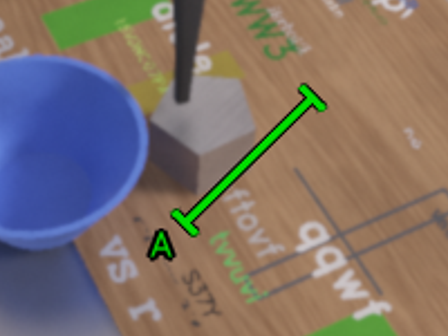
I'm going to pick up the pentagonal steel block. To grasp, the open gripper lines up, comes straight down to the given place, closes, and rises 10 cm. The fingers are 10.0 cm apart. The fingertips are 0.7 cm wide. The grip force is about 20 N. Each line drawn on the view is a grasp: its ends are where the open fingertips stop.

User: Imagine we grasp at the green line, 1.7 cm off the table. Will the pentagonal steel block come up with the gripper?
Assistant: No
